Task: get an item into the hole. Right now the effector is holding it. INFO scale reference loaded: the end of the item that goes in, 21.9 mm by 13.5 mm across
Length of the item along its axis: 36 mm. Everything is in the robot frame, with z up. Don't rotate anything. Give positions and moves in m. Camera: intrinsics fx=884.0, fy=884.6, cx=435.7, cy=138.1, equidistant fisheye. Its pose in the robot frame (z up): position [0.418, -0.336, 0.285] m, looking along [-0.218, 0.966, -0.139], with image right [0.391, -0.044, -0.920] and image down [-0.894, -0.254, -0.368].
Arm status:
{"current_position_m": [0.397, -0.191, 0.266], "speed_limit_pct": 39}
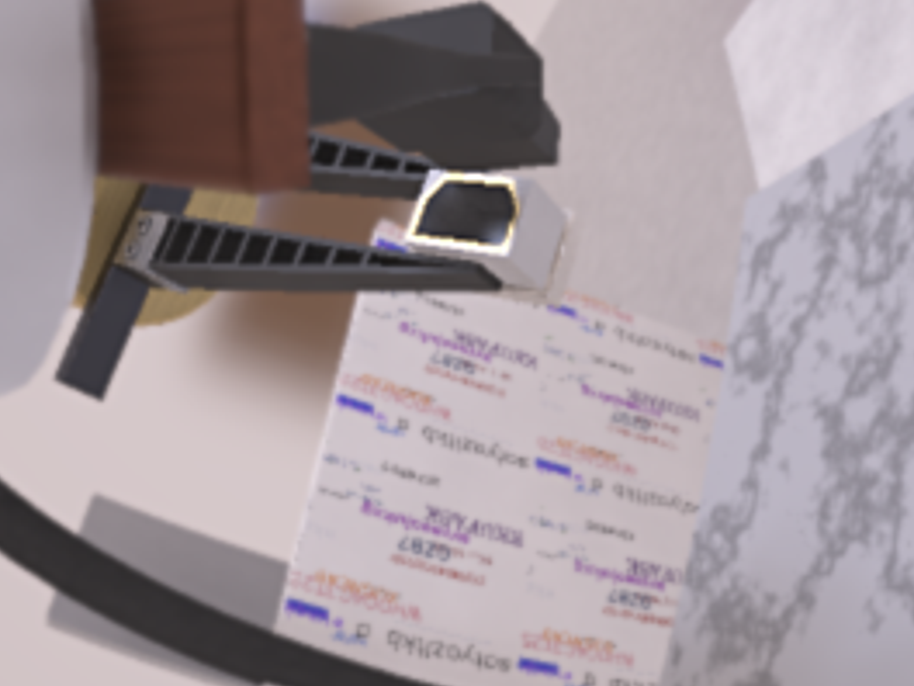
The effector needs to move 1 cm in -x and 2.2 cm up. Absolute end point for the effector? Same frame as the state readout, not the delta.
[0.387, -0.191, 0.288]

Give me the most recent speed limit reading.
39%

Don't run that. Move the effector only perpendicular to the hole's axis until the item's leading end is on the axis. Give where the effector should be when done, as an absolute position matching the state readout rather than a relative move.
[0.383, -0.190, 0.274]
